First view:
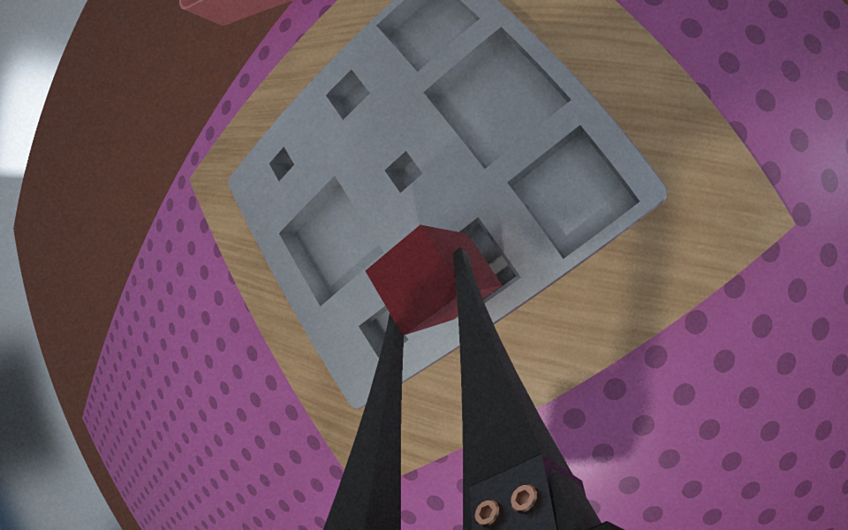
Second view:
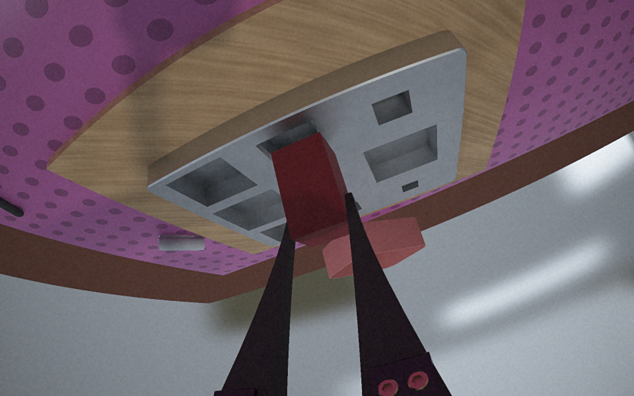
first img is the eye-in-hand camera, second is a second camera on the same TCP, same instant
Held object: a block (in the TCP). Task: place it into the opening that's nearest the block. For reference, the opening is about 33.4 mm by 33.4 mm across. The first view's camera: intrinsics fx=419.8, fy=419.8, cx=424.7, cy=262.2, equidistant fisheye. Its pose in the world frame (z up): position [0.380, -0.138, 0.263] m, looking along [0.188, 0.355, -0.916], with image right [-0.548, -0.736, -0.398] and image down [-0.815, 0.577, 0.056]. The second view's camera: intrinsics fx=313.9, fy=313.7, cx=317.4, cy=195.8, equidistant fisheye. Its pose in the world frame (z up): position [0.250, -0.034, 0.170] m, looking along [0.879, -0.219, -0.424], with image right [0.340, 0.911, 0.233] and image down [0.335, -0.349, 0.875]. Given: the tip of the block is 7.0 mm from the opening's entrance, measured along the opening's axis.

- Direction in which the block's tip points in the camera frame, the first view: [0.44, 0.00, 0.90]
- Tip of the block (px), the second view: [304, 152]
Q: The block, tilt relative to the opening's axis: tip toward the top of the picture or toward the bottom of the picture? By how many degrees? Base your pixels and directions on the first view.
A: 3.9° down
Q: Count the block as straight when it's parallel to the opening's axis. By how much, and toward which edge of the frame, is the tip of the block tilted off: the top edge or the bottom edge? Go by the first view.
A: 3.9° toward the bottom edge
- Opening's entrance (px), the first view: [470, 268]
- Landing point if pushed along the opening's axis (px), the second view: [302, 143]
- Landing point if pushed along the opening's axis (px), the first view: [465, 275]
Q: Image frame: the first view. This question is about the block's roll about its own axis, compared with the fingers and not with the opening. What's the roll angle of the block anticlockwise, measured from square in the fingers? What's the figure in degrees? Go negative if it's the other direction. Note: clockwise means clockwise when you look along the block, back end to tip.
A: 0.0
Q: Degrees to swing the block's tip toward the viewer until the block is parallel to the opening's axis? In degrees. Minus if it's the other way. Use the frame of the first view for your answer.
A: -1.6
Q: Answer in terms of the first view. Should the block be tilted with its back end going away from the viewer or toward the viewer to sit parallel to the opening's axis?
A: Toward
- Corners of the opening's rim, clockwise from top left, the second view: [259, 145], [310, 123], [328, 150], [283, 168]
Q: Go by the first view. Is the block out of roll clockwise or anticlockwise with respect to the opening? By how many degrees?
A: 0.1° anticlockwise
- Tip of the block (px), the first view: [460, 277]
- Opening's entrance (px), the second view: [296, 147]
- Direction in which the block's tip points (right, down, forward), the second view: [-0.26, -0.90, 0.36]
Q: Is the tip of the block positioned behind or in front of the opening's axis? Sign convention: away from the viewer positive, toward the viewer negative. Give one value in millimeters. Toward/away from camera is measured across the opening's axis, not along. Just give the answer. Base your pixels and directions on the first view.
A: 3.9
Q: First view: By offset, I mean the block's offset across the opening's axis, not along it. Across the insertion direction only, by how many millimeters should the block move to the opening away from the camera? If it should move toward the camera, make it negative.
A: -3.9 mm
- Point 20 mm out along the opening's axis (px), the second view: [302, 174]
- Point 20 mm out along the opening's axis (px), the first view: [458, 271]
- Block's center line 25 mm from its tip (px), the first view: [440, 278]
